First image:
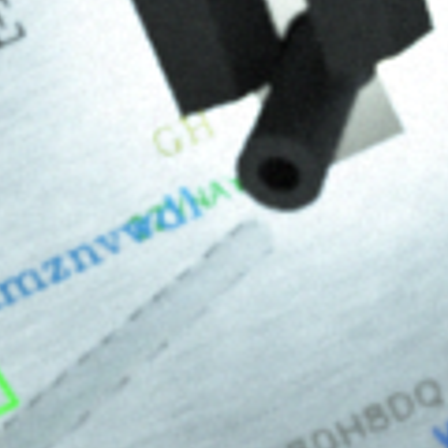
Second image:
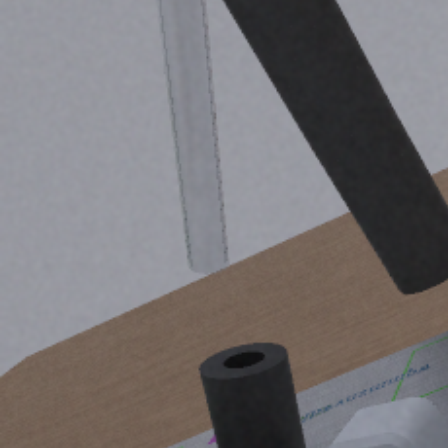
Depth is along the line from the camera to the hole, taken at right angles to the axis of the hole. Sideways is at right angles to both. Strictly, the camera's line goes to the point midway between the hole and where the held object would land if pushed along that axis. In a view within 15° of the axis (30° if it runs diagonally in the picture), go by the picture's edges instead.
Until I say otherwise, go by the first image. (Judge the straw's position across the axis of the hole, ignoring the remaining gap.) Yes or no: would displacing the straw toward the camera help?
No
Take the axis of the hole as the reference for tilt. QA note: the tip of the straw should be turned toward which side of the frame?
Left
